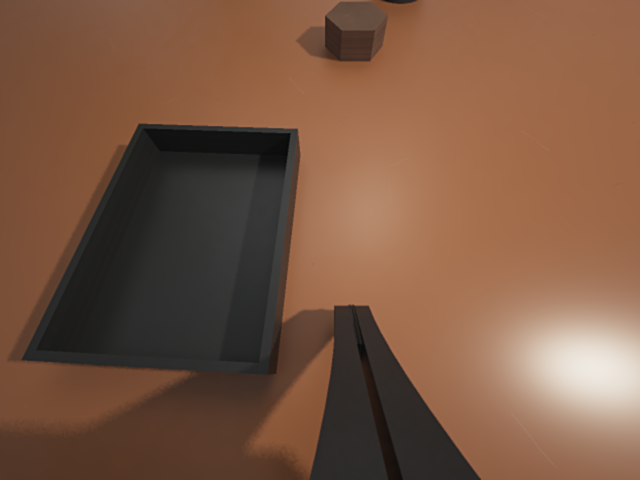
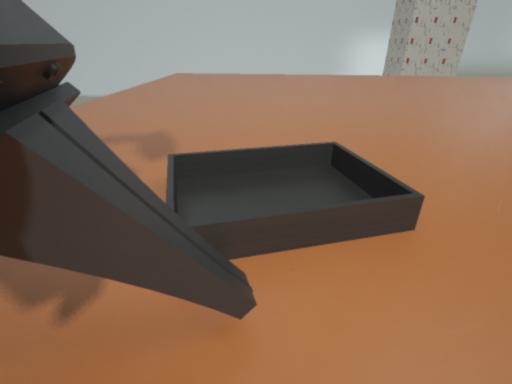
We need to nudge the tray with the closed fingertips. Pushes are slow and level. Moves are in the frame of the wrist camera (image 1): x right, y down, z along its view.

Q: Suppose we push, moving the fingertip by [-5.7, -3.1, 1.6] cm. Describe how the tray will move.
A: It slides along with almost no turn.

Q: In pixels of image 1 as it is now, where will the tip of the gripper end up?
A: [241, 245]
